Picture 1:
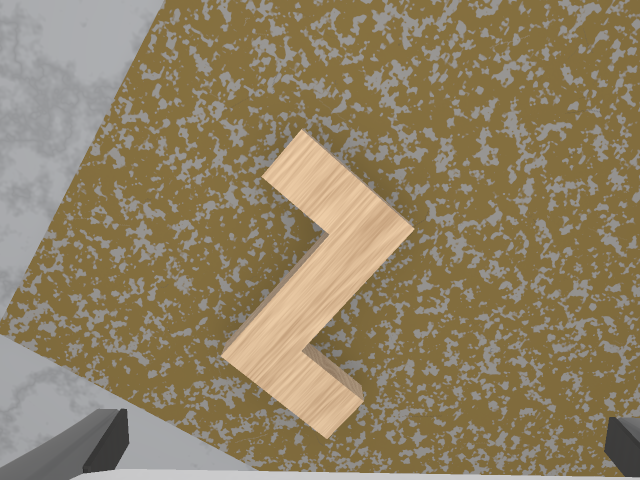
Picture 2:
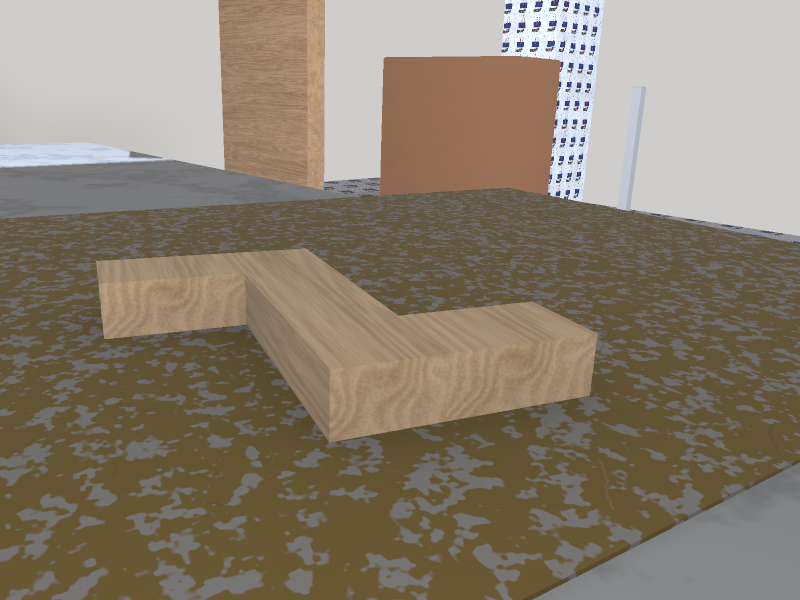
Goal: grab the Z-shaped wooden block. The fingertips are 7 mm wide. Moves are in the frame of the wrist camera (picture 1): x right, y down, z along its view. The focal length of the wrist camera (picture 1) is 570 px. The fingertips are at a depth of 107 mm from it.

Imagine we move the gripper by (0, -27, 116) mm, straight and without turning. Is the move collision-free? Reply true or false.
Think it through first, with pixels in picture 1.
Path of the gripper's tip: (367, 429) to (343, 261)
Height above the table: 131 mm to 12 mm
Nothing is in the way.
Answer: true

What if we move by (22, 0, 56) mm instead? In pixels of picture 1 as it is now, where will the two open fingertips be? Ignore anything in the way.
(270, 362) and (583, 367)

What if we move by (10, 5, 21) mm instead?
(202, 416) and (602, 423)

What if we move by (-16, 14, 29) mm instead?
(101, 442) and (476, 448)
